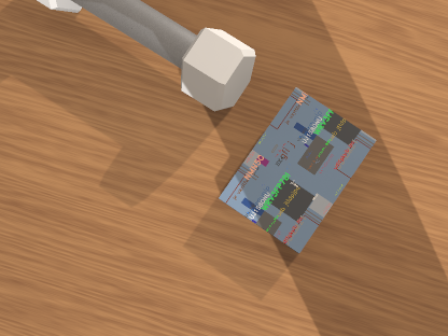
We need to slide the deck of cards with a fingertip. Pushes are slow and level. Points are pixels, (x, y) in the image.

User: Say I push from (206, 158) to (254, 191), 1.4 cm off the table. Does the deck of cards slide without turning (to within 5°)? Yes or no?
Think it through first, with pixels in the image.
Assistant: In the image, it goes mostly right.
The center of mass is at (297, 171).
The push's line passes below the center of mass.
Pushing right, below the center of mass, turns it counterclockwise.
Answer: No
